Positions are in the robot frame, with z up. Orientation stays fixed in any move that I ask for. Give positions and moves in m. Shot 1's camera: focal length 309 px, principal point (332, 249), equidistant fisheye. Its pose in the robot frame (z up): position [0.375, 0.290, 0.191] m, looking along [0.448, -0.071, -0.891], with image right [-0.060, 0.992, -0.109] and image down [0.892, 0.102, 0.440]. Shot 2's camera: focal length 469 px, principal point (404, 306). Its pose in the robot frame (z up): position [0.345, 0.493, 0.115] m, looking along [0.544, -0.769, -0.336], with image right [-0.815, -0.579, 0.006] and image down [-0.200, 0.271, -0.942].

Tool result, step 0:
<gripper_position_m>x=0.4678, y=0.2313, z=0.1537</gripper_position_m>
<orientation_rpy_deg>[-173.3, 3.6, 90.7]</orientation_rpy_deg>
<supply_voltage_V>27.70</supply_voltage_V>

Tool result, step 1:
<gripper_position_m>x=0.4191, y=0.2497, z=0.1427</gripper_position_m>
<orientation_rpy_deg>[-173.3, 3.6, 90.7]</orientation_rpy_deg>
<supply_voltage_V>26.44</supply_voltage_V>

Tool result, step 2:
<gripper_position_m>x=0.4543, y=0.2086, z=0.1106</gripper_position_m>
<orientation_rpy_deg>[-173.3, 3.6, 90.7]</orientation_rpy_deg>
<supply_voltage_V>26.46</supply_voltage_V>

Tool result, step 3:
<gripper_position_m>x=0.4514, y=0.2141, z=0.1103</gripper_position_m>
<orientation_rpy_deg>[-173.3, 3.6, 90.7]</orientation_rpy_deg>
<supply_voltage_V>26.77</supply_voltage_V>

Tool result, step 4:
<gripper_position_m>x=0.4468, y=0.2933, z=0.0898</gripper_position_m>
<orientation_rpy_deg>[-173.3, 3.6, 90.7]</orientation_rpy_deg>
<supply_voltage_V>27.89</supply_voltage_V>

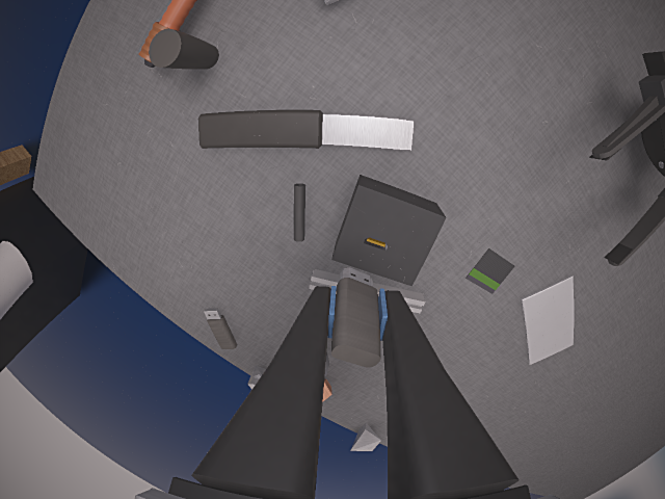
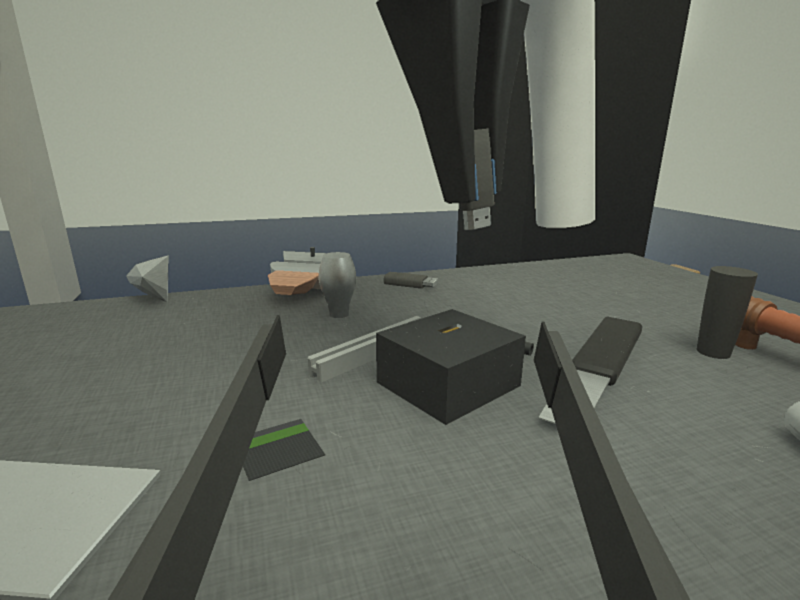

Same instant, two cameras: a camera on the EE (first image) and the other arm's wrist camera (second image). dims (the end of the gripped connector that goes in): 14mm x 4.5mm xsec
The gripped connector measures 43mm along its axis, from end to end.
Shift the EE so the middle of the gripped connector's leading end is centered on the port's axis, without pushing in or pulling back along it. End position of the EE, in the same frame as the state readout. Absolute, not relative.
x=0.4542, y=0.3031, z=0.0898

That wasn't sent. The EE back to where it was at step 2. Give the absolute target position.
x=0.4543, y=0.2086, z=0.1106
